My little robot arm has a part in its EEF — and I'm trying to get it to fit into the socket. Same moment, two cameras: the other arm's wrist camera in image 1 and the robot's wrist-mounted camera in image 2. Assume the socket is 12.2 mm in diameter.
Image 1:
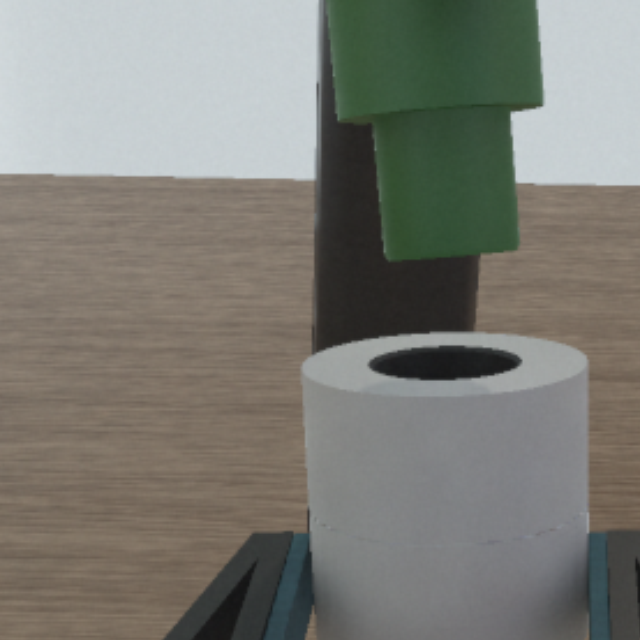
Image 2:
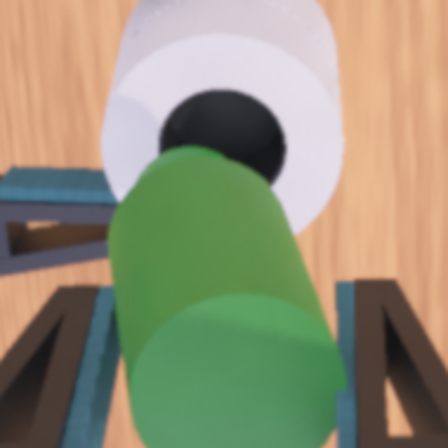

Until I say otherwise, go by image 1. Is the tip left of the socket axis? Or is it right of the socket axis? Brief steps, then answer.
Tip at (452, 255), socket at (445, 362)
Gap along the axis ≈ 9.4 mm
Pushed straight in, it lands at (455, 370)
Its miss has a component of 10.6 px right
Scale that way ≈ 12.05 px/mm
Offset = 10.6 / 12.05 = 0.9 mm
Answer: right
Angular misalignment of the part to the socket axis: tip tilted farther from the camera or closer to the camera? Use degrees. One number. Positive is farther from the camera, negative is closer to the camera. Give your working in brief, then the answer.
If it were straight, the part would be seen about 81° from end-on
It's seen about 89° from end-on
Its back end leans 89 - 81 = 8° farther from the camera, so its tip points closer to the camera
Answer: -8
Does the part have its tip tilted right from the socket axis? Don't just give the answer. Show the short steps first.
Tip at (452, 255)
10 mm back along its center line: (442, 127)
If it were straight, that would be at (449, 127)
The difference has a component of 7.3 px left
At about 12.66 px/mm, that's 7.3 / 12.66 = 0.6 mm
Its back end leans asin(0.6 / 10) = 3° that way, so its tip points right
Answer: yes
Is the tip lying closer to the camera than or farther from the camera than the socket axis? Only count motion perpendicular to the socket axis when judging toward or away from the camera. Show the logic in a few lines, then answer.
Image 1: tip at (452, 255), socket at (445, 362)
Image 2: tip at (188, 200), socket at (222, 148)
Let g be the gap along the axis, d the offset away from image 1's camera, and s the offset to the right in image 1
s ≈ 0.9 mm
In image 1 it looks 8.5 mm out along the axis: 0.98 g + 0.22 d = 8.5
In image 2 it looks -2.9 mm across the axis (right is positive): 0.98 d + 0.19 s = -2.9
Solving: g = 9.4 mm, d = -3.1 mm
Answer: closer
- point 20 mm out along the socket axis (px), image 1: (438, 116)
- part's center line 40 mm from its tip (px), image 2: (236, 386)
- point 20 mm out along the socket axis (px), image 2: (215, 237)
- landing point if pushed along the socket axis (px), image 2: (192, 159)
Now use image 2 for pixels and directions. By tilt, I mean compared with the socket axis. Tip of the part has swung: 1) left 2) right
1
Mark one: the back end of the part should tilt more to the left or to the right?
left
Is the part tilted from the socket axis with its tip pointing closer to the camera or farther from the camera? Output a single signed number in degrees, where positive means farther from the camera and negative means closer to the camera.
+5
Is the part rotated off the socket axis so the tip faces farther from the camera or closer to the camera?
farther
